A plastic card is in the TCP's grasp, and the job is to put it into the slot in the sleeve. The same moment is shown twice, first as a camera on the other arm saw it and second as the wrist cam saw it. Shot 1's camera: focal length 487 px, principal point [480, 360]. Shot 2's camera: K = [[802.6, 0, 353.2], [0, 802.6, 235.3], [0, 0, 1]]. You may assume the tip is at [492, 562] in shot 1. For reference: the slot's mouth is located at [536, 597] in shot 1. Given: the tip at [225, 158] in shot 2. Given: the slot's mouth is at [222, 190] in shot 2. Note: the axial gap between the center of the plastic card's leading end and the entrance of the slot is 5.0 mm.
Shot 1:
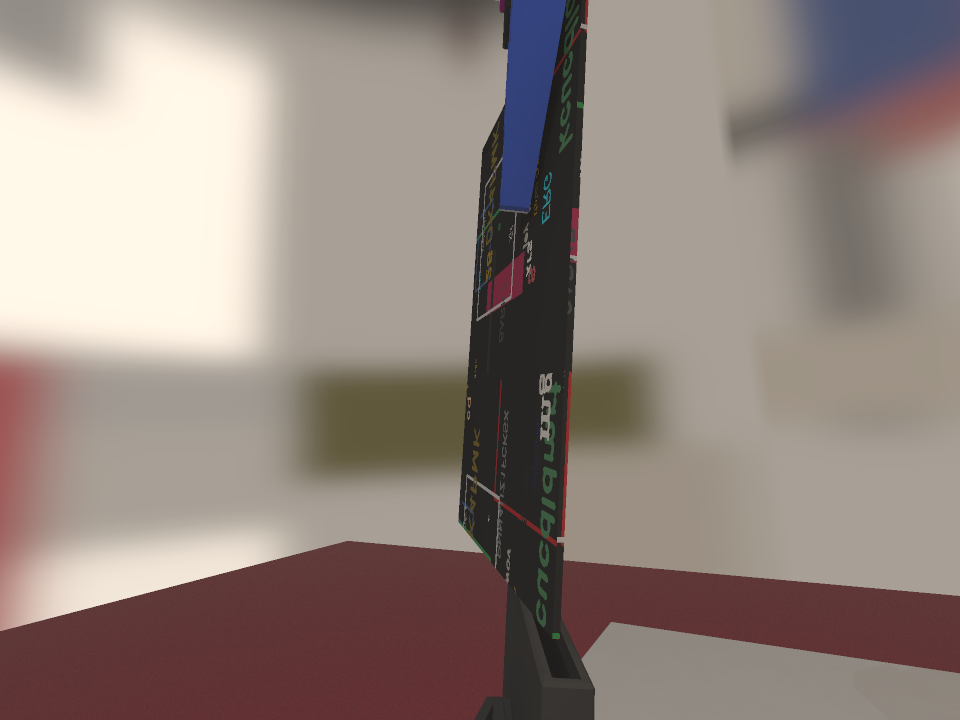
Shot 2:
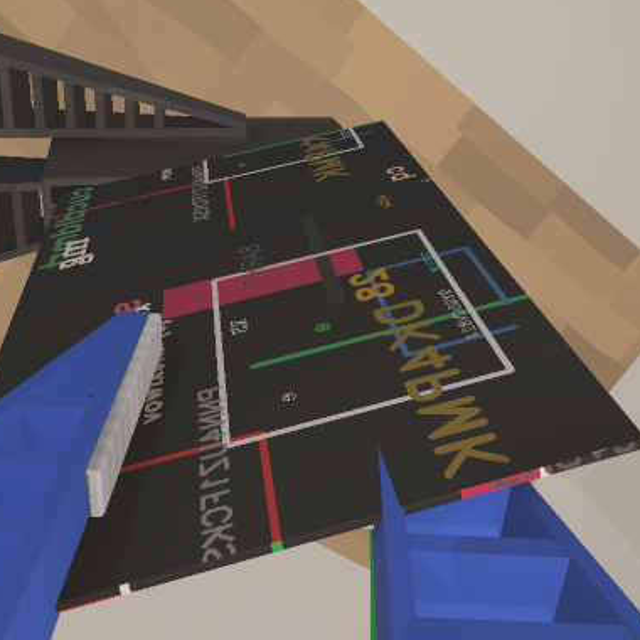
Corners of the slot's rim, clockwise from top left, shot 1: [514, 557], [529, 558], [581, 679], [551, 677]
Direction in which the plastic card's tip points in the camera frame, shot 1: [-0.06, 0.99, -0.09]
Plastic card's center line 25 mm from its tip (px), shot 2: [234, 215]
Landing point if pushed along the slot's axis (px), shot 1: [490, 594]
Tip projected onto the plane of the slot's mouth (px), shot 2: [222, 149]

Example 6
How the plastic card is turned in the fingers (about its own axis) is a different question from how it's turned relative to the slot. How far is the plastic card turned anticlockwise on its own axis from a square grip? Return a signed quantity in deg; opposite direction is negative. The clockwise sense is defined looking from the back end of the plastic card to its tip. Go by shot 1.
14
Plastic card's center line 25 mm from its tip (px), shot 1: [501, 411]

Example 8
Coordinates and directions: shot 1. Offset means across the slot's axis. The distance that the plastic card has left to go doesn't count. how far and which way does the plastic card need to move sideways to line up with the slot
7.5 mm right

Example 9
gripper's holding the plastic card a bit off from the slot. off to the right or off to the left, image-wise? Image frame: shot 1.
to the left
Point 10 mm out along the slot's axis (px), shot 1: [538, 533]

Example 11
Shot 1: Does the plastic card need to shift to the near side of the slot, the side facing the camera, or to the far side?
far

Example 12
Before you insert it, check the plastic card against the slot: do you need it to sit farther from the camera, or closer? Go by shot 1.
Farther

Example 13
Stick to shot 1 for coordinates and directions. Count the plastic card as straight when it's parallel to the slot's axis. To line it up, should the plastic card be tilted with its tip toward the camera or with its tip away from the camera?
Tilt it 4° with its tip toward the camera.
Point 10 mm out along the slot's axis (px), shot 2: [229, 211]
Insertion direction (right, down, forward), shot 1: [-0.06, 0.98, -0.17]

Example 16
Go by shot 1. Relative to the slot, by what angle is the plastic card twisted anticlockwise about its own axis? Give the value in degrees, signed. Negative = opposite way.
14

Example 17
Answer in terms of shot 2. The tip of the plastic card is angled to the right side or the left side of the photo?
It is angled to the right side.

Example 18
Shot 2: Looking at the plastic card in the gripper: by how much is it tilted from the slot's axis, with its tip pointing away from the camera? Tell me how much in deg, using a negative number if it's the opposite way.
1
